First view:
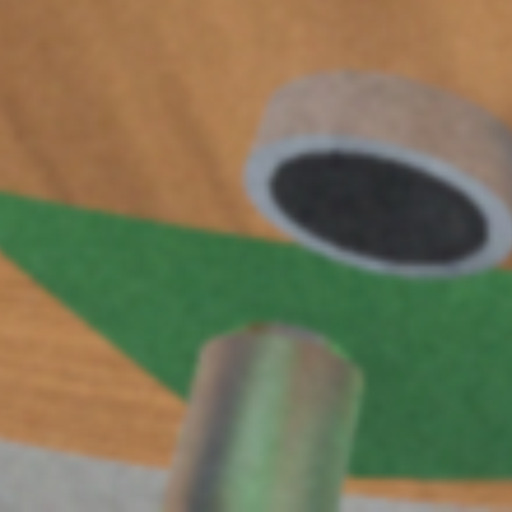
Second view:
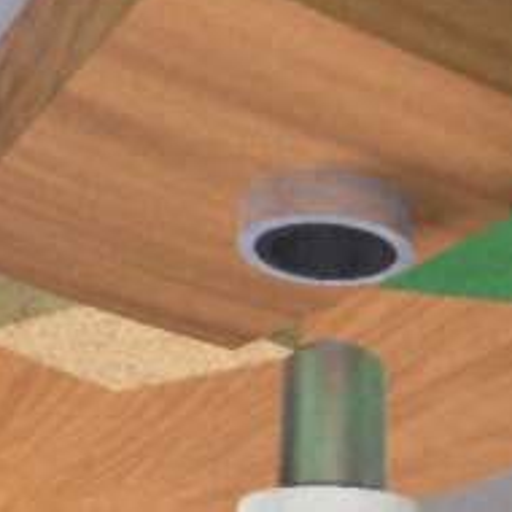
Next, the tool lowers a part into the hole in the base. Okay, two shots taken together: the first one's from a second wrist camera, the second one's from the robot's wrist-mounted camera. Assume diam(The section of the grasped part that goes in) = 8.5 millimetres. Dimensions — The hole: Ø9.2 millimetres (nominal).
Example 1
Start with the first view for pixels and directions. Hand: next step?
Swing the part's back end 5° left and 4° away from the camera, pivoting on its tip. Shift the part 2.3 mm right and 4.6 mm toward the camera. Then slide it straight in.
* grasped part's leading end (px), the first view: (287,349)
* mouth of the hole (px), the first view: (378,210)
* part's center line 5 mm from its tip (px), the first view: (267,432)
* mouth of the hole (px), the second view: (325,253)
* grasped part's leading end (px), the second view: (333,354)
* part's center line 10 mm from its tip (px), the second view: (331,464)
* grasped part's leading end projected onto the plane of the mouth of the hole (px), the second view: (337,276)
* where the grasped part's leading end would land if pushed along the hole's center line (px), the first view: (325,234)
